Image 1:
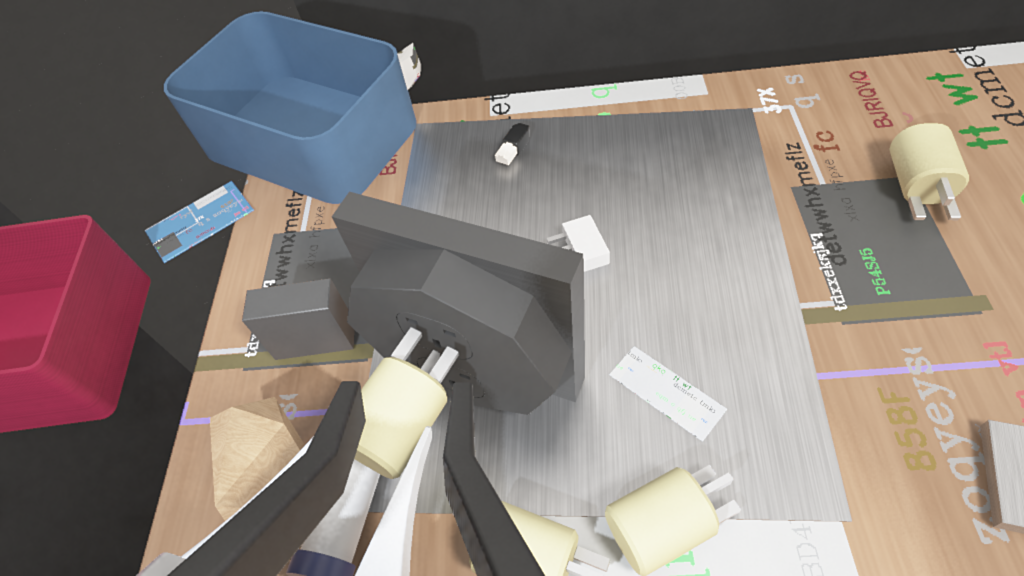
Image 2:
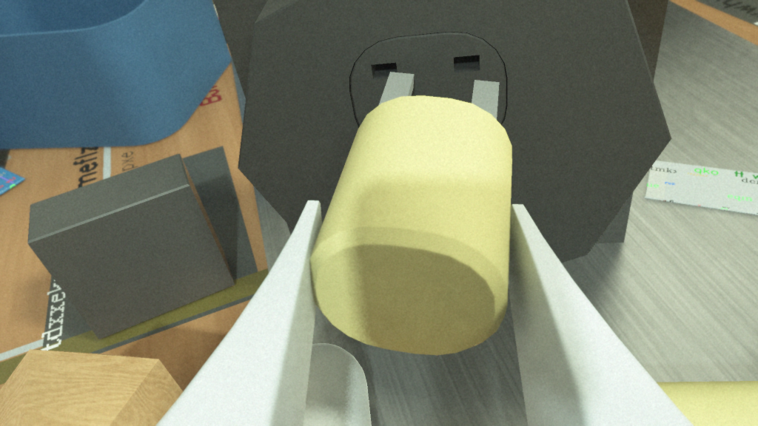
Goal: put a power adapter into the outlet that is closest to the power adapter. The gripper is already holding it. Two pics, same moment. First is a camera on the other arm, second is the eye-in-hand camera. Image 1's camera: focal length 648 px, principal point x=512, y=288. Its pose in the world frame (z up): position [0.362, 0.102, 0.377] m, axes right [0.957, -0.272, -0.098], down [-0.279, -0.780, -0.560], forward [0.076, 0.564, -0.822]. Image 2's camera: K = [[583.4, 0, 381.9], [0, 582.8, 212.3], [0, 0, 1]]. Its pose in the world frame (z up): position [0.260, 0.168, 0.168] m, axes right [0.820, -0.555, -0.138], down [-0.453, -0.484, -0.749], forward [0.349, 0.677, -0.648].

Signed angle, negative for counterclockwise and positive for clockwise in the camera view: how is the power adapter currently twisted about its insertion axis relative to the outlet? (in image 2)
8°

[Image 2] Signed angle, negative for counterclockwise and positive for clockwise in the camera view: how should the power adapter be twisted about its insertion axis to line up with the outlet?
-8°

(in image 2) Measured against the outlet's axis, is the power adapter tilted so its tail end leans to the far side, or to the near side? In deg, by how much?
Far side, 1°

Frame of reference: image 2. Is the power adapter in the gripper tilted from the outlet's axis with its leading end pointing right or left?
Right

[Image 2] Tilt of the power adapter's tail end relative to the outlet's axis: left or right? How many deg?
Left, 6°

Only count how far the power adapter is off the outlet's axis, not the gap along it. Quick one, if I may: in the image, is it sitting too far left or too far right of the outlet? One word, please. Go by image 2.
right

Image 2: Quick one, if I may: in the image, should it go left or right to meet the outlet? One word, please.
left

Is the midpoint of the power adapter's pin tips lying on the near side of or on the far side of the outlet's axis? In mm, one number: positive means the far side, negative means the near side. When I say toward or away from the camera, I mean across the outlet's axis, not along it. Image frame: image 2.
1.7

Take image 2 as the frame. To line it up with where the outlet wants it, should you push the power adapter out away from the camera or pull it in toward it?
Pull in
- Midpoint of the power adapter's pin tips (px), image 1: x=436, y=348
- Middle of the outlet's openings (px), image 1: x=434, y=336
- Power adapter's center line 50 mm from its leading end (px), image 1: x=382, y=429
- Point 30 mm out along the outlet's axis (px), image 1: x=408, y=385
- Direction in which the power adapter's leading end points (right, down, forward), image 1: [0.48, -0.75, 0.45]
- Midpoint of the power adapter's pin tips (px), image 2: x=441, y=113
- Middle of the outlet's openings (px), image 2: x=428, y=98
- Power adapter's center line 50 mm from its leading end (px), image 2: x=415, y=242
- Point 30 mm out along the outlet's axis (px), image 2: x=426, y=163
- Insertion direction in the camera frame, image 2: [0.08, -0.66, 0.75]
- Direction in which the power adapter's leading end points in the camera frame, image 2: [0.18, -0.67, 0.72]
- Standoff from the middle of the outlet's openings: 5.0 mm
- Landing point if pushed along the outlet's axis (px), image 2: x=441, y=104
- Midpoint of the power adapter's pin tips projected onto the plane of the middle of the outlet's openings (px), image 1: x=440, y=340

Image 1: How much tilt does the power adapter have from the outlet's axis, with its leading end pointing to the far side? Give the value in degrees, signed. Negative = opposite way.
-3

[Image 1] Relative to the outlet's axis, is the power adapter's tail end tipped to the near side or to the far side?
Far side
